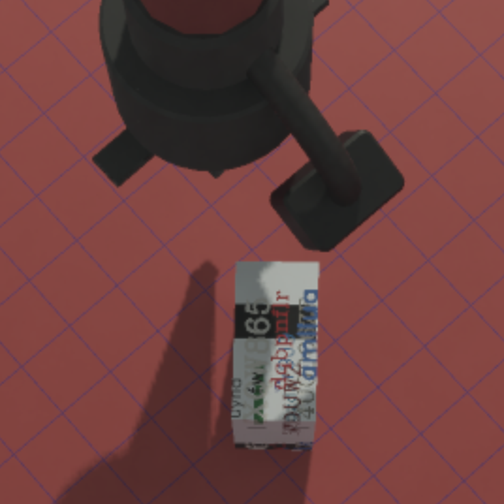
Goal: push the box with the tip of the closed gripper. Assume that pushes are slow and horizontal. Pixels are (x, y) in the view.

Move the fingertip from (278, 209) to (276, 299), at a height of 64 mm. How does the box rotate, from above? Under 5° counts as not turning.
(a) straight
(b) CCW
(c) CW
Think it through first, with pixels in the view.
In the view, it goes mostly down.
The center of mass is at (275, 359). Projected to the push's height, it's at (275, 347).
The push's line passes through the center of mass.
Pushing down, through the center of mass, slides it with almost no turn.
Answer: a
